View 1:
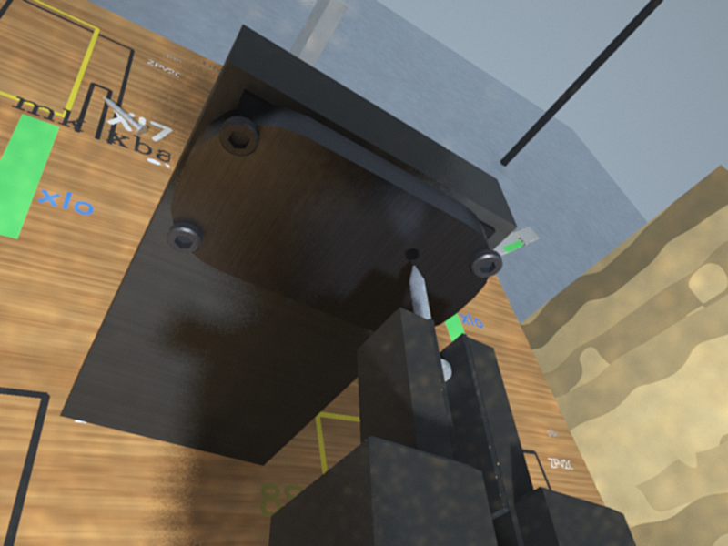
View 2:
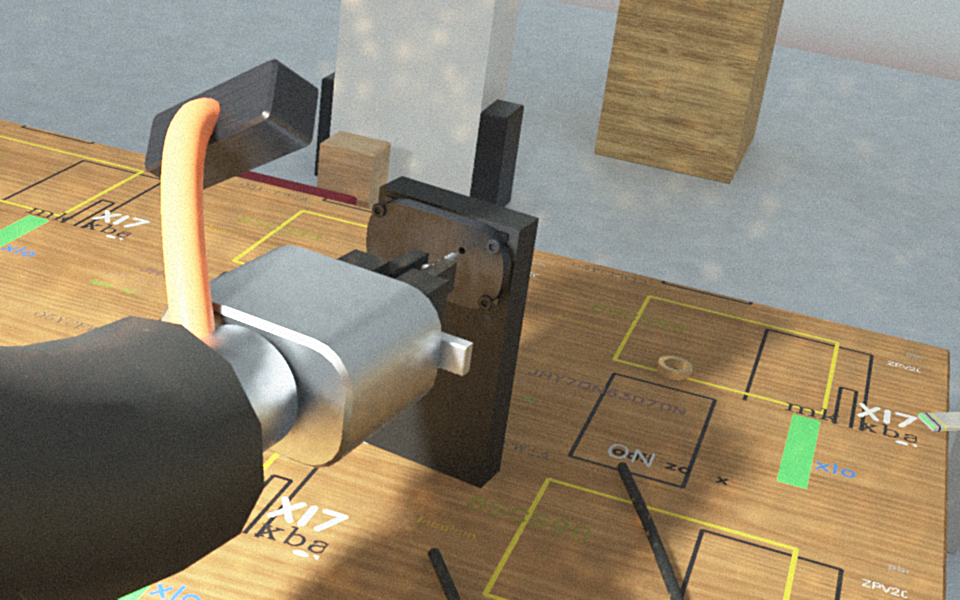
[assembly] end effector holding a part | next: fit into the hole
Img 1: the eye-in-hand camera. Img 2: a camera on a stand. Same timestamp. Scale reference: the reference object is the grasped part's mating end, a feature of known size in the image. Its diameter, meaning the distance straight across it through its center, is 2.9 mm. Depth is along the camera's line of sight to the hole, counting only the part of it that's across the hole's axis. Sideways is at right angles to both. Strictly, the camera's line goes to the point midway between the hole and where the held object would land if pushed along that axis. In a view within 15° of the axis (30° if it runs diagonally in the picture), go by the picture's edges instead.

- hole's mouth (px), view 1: [412, 254]
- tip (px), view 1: [414, 266]
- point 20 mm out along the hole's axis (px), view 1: [424, 328]
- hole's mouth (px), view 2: [461, 250]
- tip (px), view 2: [457, 253]
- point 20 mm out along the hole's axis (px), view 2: [438, 265]
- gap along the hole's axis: 4 mm
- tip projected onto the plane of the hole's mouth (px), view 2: [461, 250]
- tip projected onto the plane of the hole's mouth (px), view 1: [412, 254]
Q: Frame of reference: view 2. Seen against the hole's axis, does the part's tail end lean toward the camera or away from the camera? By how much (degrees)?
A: 0 degrees
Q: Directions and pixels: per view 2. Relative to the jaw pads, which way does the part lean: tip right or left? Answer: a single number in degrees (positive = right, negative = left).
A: 0
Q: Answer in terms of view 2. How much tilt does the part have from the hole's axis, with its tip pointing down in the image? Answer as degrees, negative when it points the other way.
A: 0
